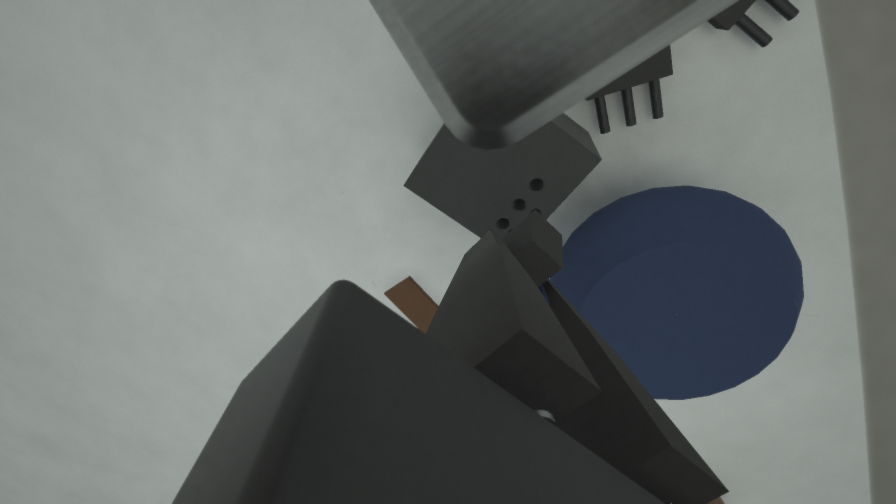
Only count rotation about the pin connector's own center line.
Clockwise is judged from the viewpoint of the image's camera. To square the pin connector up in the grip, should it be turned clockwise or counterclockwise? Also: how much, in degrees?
2° clockwise
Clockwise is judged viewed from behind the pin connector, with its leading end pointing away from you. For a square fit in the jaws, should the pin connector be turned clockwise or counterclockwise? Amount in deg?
2° clockwise
